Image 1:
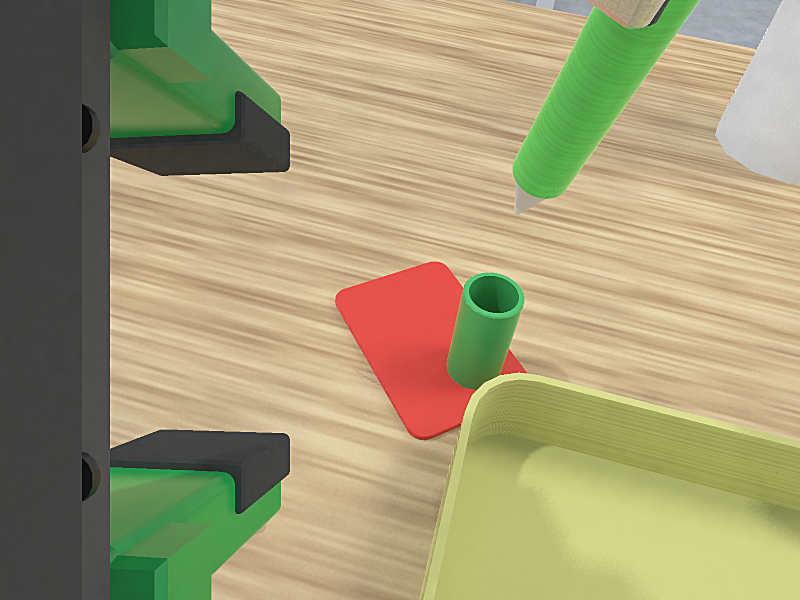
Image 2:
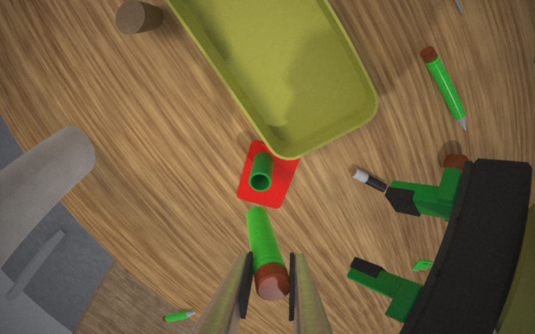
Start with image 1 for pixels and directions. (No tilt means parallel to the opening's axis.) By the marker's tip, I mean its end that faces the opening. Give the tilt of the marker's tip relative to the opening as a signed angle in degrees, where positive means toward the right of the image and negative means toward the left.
-8.8°
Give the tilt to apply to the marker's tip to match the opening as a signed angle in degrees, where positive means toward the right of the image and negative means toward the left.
+8.8°
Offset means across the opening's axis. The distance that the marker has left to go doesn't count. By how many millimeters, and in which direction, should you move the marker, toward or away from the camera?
0.9 mm toward the camera
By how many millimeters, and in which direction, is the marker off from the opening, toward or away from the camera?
0.9 mm away from the camera
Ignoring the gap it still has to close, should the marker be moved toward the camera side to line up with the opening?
Yes
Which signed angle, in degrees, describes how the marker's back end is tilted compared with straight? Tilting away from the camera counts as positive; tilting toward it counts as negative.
-18.1°
